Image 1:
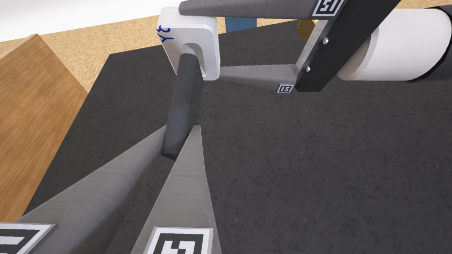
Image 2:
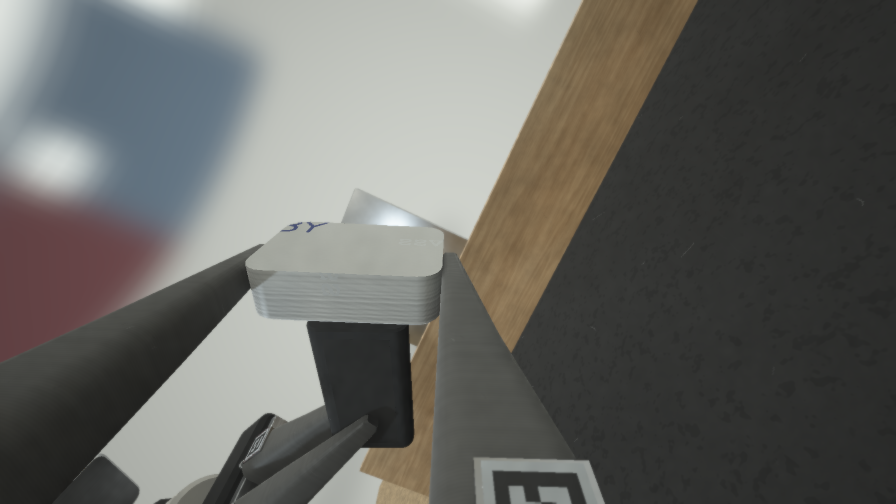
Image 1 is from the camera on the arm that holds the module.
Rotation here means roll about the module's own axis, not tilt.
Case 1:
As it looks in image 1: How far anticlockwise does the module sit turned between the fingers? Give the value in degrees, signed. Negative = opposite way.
+1.7
